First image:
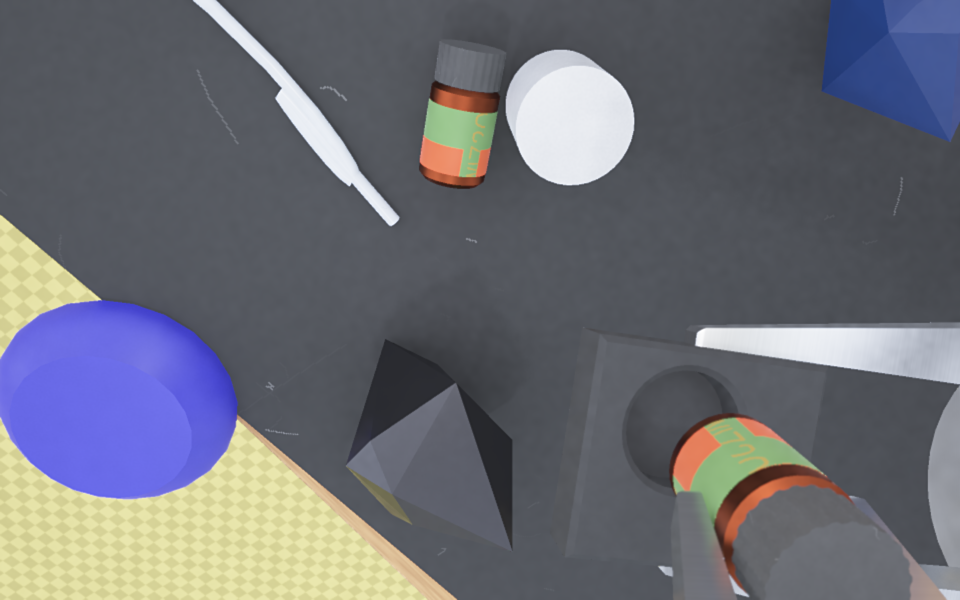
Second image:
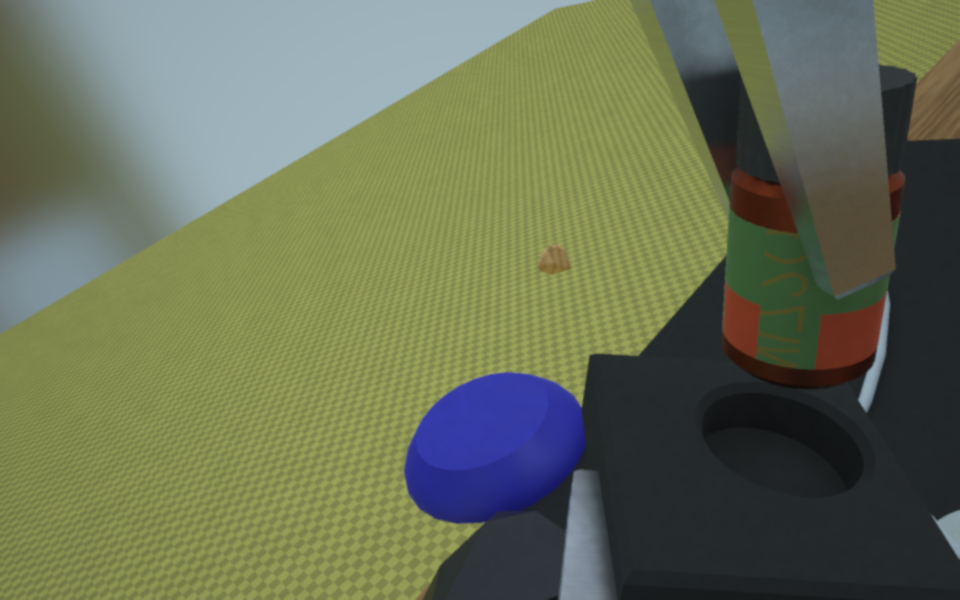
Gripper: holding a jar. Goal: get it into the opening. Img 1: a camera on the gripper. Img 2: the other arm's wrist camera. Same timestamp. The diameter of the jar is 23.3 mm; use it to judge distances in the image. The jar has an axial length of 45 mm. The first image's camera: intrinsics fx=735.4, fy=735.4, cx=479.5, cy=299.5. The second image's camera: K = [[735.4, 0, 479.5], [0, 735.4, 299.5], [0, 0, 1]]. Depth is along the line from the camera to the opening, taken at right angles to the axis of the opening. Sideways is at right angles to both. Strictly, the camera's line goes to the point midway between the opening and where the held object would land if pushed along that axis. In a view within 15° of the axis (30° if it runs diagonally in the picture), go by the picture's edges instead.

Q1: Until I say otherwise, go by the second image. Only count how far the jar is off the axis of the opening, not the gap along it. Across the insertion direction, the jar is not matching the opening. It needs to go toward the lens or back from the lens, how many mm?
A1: Back from the lens, 2 mm.
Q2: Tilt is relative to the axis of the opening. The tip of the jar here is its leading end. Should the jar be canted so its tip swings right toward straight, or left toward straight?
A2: Left
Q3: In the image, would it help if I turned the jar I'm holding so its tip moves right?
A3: No
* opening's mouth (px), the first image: (686, 431)
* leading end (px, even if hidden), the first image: (721, 463)
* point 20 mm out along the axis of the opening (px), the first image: (727, 455)
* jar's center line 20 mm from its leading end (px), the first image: (763, 509)
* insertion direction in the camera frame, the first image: [-0.14, -0.06, 0.99]
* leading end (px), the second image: (794, 356)
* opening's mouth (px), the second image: (782, 434)
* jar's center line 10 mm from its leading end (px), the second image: (800, 303)
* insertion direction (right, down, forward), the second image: [-0.04, 0.86, 0.51]
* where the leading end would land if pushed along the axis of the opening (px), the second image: (769, 435)
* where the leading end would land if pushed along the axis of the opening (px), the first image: (687, 442)
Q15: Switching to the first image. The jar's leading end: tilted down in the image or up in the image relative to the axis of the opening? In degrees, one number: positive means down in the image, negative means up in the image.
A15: -9
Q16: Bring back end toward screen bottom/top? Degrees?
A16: Toward screen top, 9°
